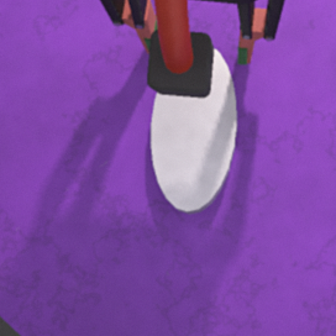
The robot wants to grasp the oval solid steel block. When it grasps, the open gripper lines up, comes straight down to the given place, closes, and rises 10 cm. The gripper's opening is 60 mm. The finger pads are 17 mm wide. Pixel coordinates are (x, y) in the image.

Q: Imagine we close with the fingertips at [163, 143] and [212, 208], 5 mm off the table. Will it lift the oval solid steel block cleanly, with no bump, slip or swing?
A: No.
